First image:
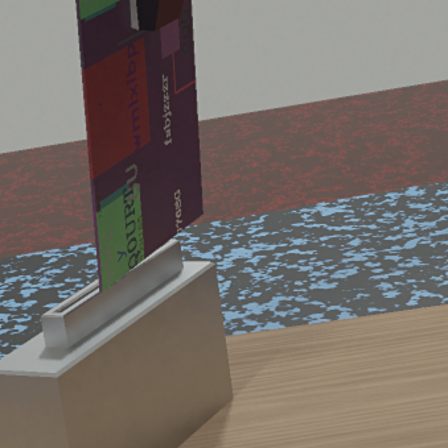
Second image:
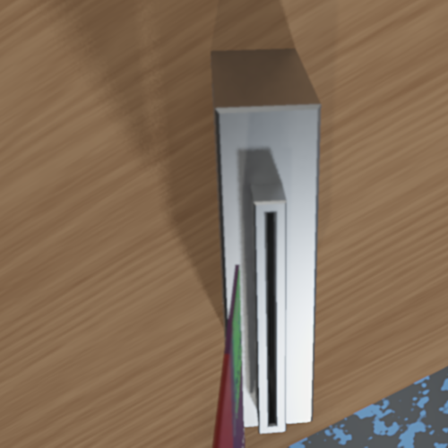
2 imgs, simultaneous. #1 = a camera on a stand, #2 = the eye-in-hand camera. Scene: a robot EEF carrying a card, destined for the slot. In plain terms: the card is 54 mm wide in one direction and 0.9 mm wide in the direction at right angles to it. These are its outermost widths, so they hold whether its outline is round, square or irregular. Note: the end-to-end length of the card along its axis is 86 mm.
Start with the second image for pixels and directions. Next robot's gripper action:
Tilt the card's tail end 6° right and 4° away from the camera, pivoting on its tip. Shift the card 7.5 mm right and 8.8 mm toward the camera. Then push it straight in.
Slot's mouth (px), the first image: [113, 275]
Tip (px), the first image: [154, 251]
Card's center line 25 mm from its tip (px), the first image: [147, 155]
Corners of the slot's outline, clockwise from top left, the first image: [56, 311], [160, 242], [166, 242], [61, 311]
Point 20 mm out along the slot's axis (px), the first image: [102, 196]
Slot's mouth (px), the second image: [271, 328]
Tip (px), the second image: [240, 376]
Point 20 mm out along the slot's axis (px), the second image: [282, 396]
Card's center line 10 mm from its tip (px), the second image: [238, 409]
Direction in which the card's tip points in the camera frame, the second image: [0.00, -0.42, 0.91]
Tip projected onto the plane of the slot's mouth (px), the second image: [240, 366]
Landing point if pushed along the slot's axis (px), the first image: [155, 263]
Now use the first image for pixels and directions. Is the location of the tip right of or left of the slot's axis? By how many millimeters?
10.7 mm right
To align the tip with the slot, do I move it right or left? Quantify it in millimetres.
10.7 mm left
